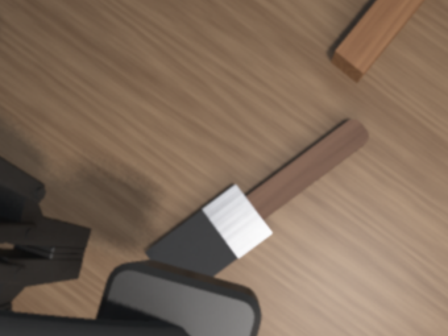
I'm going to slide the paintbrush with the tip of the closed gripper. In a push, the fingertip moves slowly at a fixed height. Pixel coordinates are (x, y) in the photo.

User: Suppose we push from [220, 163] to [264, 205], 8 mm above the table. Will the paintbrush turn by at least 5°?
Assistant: Yes
